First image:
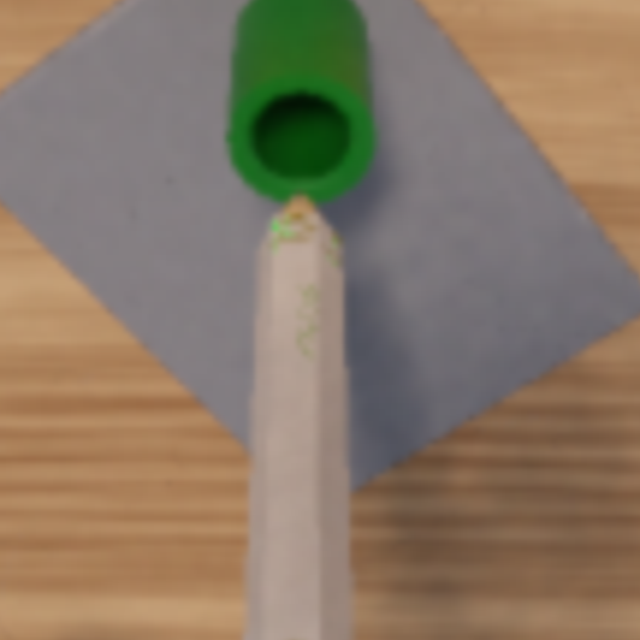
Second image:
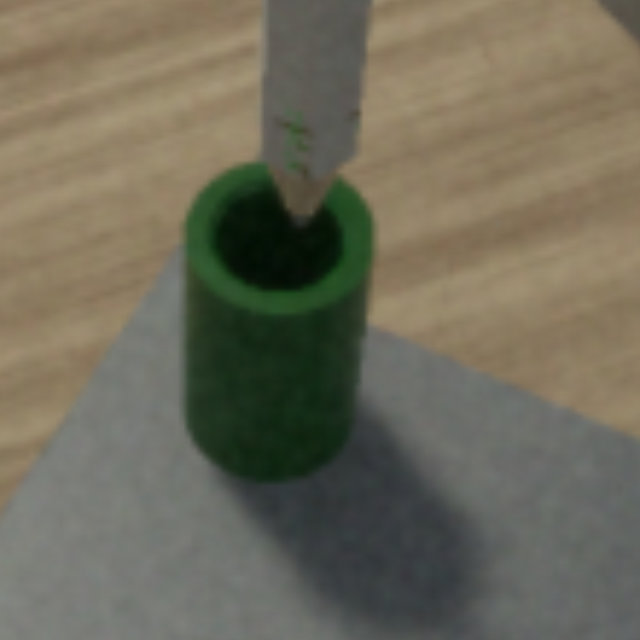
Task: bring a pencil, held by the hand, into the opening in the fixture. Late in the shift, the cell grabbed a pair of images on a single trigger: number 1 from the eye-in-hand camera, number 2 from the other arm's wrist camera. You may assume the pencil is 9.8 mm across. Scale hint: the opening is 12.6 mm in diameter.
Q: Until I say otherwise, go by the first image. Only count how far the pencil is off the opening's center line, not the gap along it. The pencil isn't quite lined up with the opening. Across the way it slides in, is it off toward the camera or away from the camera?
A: away
